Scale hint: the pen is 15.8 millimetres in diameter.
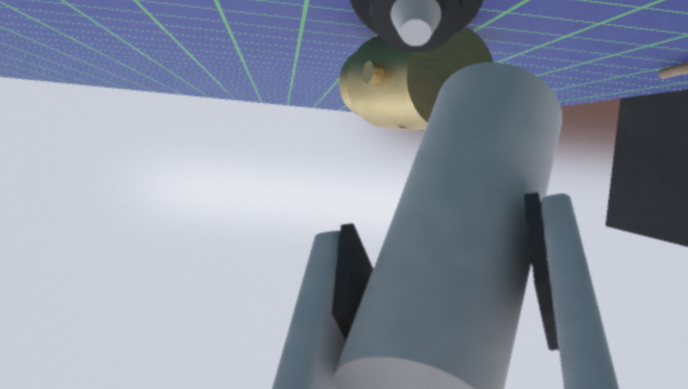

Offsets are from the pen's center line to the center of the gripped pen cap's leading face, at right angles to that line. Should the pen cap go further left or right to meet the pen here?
left

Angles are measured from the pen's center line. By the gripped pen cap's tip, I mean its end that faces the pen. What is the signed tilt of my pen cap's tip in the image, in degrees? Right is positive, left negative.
14°

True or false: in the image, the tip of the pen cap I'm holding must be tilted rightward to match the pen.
False

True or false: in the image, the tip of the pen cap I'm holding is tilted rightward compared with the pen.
True

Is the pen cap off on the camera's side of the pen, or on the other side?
the other side

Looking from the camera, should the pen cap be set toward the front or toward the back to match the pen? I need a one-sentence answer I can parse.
It should be set toward the front.
